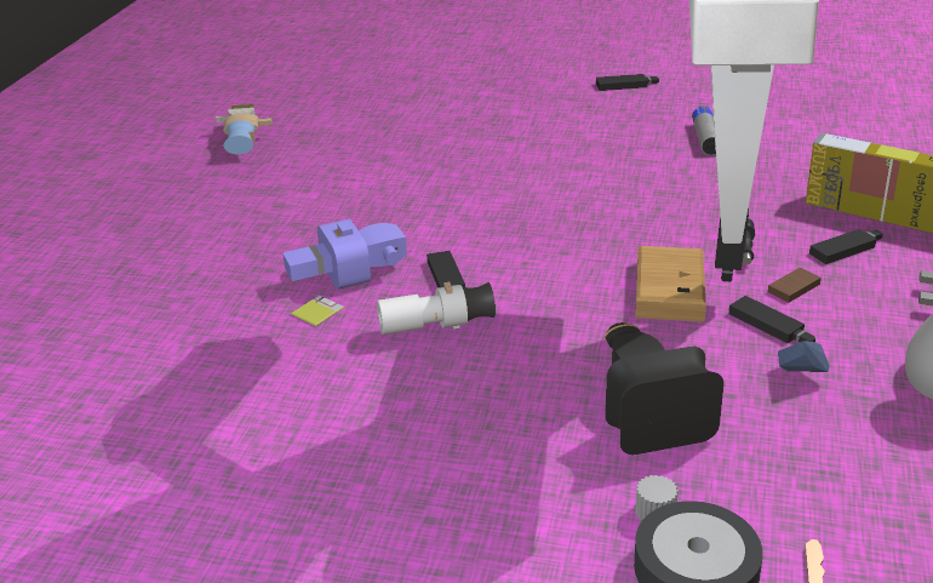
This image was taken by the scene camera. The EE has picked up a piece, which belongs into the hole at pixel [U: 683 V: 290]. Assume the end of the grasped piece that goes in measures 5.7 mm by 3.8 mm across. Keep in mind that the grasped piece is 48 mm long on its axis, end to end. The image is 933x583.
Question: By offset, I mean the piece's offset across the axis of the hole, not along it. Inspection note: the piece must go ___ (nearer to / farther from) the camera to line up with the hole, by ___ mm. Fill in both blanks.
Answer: Nearer to, 13.1 mm
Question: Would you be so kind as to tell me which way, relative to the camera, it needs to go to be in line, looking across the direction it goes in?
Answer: Toward the camera
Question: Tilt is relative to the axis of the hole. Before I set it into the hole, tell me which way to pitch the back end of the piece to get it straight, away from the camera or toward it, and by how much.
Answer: Away from the camera by 8°
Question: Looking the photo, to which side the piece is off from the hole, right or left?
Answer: Right
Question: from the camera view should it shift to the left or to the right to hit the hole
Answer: to the left
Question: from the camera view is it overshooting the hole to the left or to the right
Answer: to the right
